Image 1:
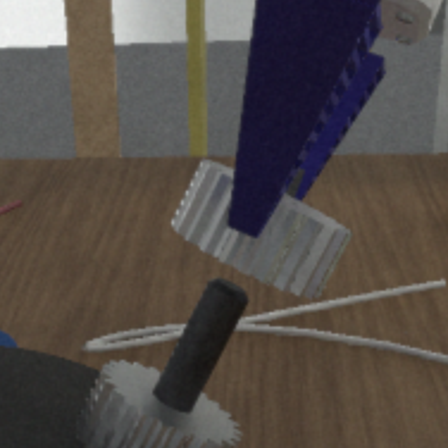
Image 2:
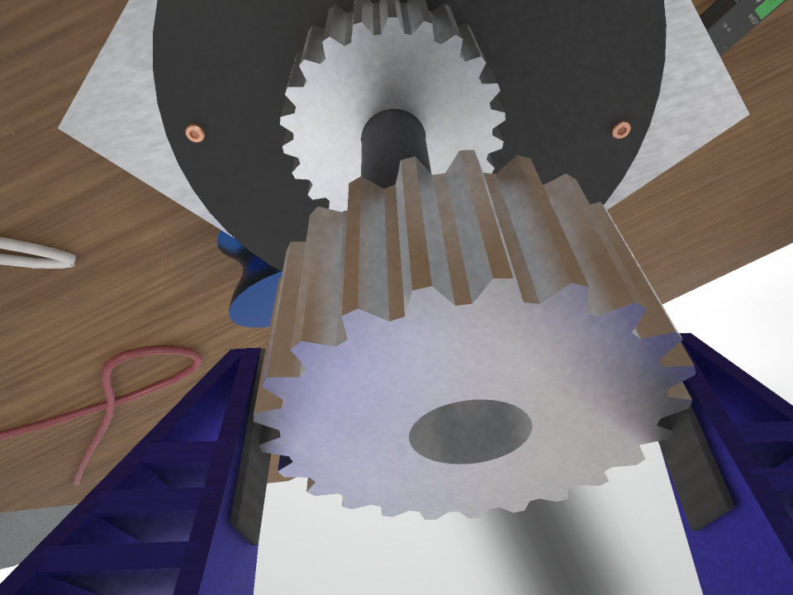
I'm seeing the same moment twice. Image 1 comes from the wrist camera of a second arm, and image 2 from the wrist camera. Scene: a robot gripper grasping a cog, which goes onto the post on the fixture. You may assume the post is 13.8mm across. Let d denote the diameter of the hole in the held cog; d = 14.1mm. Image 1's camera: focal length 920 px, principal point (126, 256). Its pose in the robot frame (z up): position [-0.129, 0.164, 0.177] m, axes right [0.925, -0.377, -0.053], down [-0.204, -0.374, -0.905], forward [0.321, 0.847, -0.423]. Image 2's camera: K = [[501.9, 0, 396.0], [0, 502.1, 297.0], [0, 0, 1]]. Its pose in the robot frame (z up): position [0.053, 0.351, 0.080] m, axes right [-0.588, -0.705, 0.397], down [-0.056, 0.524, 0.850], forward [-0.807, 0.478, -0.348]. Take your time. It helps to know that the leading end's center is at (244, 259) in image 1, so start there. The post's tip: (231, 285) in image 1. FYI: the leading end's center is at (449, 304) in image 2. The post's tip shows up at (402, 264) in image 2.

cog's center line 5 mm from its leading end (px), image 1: (252, 244)
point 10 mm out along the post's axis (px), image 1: (246, 256)
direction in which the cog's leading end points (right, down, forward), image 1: [-0.43, 0.88, 0.20]
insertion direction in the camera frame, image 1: [-0.43, 0.88, 0.20]
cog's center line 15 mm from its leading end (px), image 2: (463, 390)
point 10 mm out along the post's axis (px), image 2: (406, 309)
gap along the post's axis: 9.8 mm
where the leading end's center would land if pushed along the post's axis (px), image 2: (442, 260)
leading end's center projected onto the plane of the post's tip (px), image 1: (229, 288)
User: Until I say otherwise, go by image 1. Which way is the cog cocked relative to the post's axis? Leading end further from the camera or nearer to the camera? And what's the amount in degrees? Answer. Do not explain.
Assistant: 0.0 deg
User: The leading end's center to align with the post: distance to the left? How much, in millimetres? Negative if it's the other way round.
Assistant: -0.2
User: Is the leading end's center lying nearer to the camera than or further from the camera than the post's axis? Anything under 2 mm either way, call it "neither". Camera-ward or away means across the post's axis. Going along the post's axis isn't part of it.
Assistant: nearer
